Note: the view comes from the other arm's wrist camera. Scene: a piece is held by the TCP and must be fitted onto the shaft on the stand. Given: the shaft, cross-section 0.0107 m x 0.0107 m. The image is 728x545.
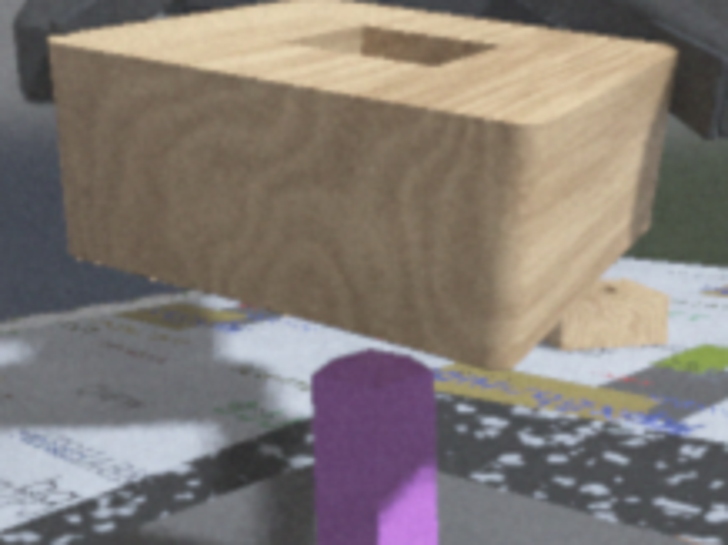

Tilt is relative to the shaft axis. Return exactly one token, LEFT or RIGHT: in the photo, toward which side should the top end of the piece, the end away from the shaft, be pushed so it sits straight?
LEFT
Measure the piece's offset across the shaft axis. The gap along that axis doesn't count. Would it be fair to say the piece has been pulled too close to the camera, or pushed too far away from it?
pulled
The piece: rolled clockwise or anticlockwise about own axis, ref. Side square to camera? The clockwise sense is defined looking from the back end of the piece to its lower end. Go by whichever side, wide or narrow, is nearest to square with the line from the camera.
Clockwise
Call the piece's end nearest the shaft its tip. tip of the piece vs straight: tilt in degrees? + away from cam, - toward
+13°
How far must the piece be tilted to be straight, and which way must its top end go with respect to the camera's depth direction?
13 degrees, top end away from the camera
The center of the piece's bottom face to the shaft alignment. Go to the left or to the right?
Left
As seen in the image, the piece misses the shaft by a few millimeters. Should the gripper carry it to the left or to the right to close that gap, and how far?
To the left, 1.7 mm
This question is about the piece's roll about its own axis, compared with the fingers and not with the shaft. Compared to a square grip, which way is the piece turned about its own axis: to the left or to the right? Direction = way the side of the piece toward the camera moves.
Left
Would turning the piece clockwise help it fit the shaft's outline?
Yes.
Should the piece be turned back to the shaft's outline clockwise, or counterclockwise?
clockwise
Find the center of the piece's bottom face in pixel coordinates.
[384, 238]
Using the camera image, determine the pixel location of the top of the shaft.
[372, 356]
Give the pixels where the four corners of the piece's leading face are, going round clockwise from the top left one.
[58, 255], [311, 154], [652, 224], [508, 378]
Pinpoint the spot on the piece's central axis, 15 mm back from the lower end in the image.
[393, 79]
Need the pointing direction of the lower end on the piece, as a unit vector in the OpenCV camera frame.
[-0.07, 0.89, 0.45]
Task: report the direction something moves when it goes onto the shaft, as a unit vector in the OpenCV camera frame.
[0.02, 0.97, 0.25]
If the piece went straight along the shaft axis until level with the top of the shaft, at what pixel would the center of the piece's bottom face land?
[389, 405]
